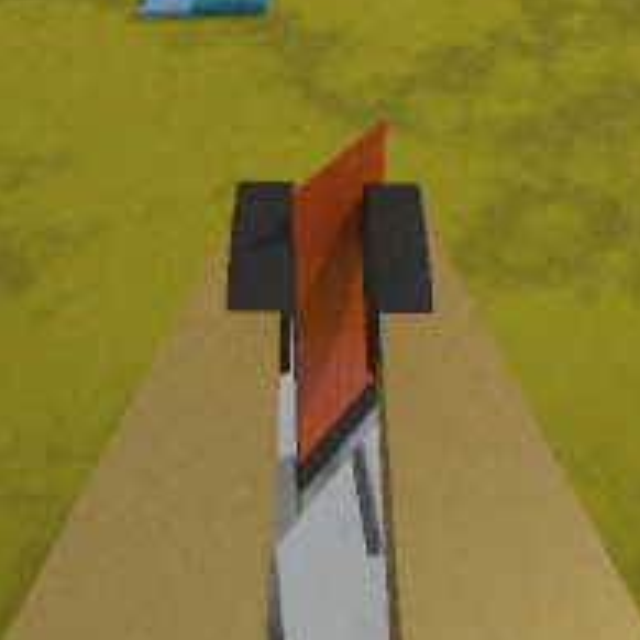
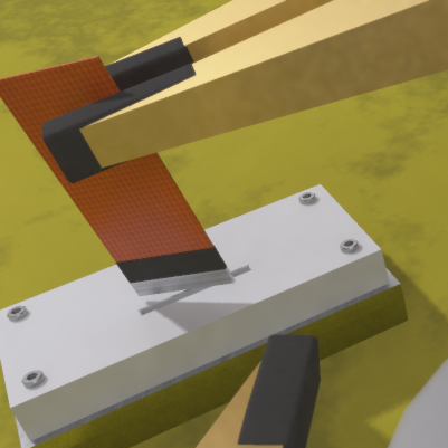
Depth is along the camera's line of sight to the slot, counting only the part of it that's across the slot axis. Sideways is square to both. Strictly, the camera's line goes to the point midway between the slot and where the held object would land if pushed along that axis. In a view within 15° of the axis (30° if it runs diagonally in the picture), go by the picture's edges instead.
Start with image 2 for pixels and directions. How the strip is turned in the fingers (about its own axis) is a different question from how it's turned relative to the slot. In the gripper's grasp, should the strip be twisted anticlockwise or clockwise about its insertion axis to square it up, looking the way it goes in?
Anticlockwise
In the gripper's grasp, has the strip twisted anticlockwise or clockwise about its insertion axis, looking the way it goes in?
Clockwise
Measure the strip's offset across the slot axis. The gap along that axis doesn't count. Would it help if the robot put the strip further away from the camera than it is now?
Yes
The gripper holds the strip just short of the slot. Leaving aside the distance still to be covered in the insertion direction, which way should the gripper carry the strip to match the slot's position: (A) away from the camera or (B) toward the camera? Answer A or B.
A
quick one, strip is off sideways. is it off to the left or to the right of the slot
to the left
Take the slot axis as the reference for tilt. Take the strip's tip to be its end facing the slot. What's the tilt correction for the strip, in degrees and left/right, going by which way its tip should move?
9° left
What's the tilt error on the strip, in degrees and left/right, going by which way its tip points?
9° right
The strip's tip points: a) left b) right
b
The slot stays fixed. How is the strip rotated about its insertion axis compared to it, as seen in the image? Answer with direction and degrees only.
clockwise 39 degrees
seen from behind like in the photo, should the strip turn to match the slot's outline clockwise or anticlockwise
anticlockwise
